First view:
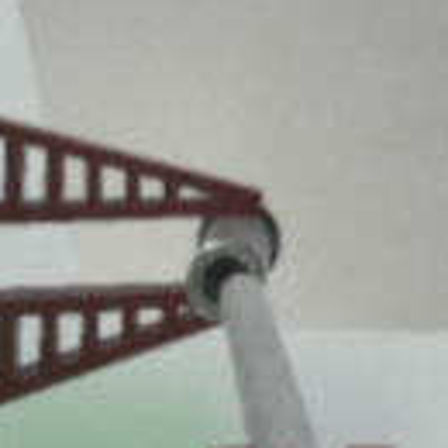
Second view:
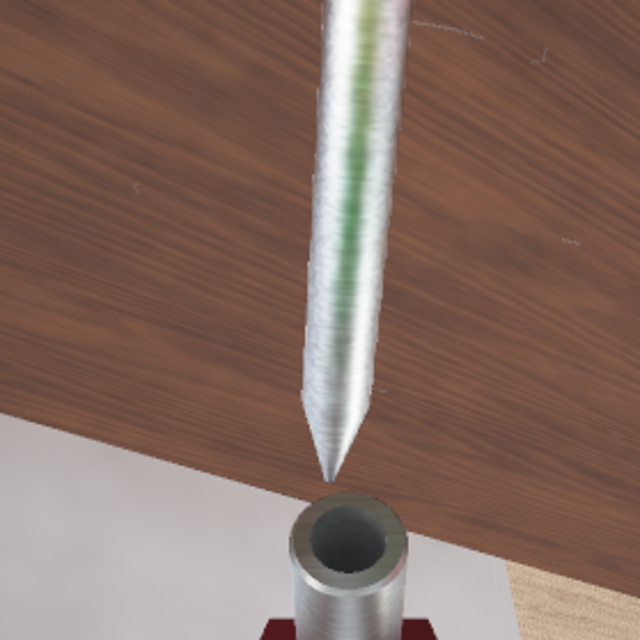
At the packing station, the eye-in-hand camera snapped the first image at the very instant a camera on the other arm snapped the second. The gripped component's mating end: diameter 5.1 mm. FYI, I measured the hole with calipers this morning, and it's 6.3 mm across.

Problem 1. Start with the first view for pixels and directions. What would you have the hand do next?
Tilt the gripped component's back end 8.4 deg to the left and 4.3 deg toward the top of the picture, pivoting on its tip. Move the gripped component 1.8 mm to the left and 1.5 mm toward the bottom of the picture. Then slide it straight in.

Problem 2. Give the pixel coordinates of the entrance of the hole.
(225, 281)

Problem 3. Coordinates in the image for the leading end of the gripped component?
(237, 277)

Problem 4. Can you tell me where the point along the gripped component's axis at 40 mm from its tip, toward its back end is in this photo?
(279, 434)

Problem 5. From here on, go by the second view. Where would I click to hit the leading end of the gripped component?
(329, 479)

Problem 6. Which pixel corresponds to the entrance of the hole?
(348, 537)

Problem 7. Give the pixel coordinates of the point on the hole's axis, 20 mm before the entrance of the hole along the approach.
(348, 342)

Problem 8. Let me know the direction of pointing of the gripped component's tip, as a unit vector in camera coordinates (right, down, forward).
[-0.08, 0.90, 0.43]

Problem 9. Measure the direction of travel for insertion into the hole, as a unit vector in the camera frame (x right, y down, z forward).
[0.00, 0.83, 0.55]

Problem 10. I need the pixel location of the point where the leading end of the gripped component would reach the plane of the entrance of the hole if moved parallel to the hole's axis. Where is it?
(330, 519)

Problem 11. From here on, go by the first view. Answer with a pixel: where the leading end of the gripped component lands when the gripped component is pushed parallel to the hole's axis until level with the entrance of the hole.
(239, 268)

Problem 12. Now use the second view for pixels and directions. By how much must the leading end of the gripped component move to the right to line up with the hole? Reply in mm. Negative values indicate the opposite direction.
1.5
